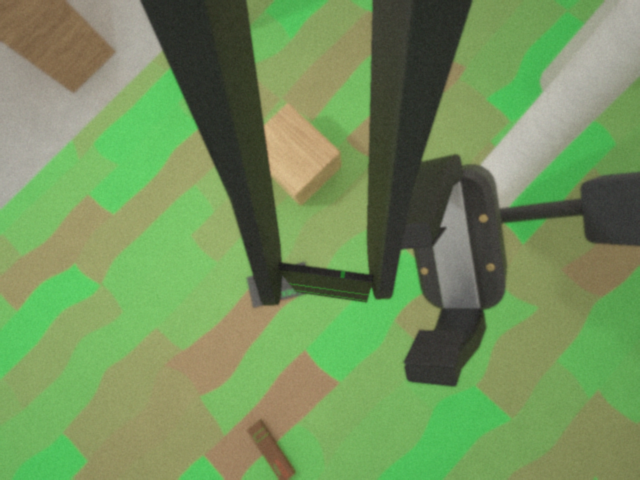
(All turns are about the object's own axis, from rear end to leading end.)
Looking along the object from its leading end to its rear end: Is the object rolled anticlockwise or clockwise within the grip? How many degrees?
anticlockwise, 12 degrees
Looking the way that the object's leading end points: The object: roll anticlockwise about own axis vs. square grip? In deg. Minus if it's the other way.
-12
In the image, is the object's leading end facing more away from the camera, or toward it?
away
